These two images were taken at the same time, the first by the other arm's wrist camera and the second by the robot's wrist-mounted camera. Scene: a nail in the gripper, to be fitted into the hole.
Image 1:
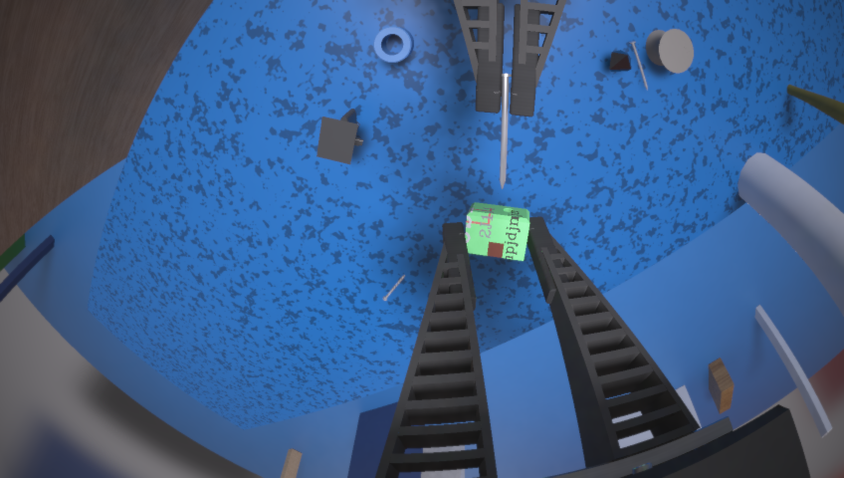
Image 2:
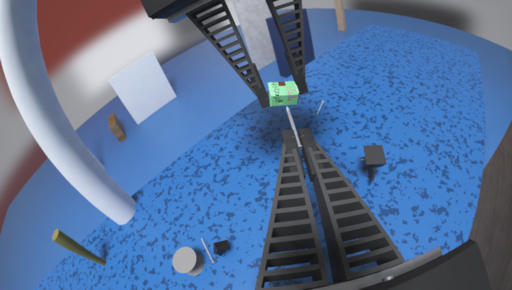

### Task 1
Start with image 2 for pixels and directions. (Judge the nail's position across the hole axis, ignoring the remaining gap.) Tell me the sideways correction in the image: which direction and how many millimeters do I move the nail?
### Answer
Left, 4 mm
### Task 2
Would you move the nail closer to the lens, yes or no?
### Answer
No
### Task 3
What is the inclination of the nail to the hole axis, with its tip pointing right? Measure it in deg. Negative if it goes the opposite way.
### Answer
-3
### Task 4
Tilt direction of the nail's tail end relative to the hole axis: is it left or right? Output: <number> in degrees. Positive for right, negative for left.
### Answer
3
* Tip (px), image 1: (502, 189)
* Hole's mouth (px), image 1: (508, 210)
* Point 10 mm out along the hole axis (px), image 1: (511, 187)
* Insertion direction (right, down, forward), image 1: [-0.02, 0.90, 0.43]
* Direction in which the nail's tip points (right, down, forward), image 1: [0.03, 0.90, 0.43]
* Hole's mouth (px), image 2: (280, 101)
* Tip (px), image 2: (286, 106)
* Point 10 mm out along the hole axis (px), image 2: (282, 109)
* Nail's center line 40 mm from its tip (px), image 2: (298, 143)
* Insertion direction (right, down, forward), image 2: [-0.07, -0.79, 0.61]
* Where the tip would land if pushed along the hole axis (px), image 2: (284, 98)
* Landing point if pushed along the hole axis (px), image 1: (499, 211)
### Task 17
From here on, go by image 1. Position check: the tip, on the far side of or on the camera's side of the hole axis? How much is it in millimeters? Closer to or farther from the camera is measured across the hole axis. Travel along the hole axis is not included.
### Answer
Camera's side, 3 mm
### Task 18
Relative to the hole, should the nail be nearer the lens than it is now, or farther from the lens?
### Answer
Farther
